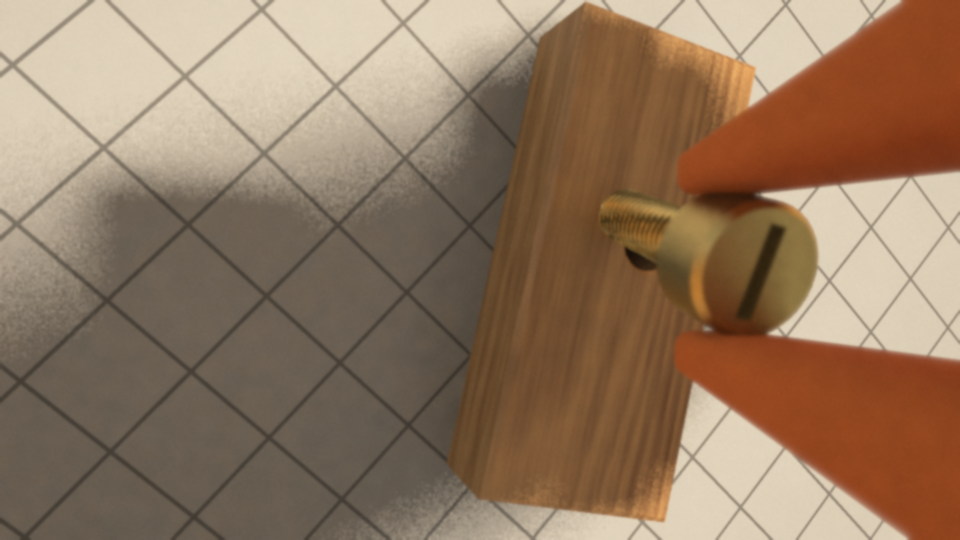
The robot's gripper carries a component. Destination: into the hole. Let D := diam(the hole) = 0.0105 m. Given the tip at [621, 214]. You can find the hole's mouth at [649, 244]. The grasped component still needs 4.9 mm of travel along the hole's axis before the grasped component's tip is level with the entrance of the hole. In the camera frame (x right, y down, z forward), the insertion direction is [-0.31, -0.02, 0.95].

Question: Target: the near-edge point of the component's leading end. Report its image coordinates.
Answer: [598, 215]
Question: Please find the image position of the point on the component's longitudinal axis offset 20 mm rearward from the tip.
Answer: [677, 237]
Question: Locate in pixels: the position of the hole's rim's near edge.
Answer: [625, 246]
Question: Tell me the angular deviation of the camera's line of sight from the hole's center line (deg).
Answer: 32
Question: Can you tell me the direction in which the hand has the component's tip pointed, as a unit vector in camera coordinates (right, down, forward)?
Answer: [-0.24, -0.26, 0.93]
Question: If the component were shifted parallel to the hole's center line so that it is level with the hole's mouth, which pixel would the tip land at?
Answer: [609, 216]
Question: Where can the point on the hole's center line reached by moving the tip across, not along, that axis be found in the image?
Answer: [663, 244]
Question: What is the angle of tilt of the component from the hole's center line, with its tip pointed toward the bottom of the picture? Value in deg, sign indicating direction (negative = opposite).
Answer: -14
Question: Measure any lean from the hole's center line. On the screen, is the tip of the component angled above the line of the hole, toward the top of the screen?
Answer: Yes
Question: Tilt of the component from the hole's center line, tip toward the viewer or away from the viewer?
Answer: away
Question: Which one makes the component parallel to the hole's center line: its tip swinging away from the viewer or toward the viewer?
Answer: toward
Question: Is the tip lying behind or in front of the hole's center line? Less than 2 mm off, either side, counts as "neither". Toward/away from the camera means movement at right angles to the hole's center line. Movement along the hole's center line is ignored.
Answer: in front
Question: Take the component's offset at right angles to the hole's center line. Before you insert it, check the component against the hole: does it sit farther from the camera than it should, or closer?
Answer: Closer
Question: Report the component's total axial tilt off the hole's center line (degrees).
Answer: 15
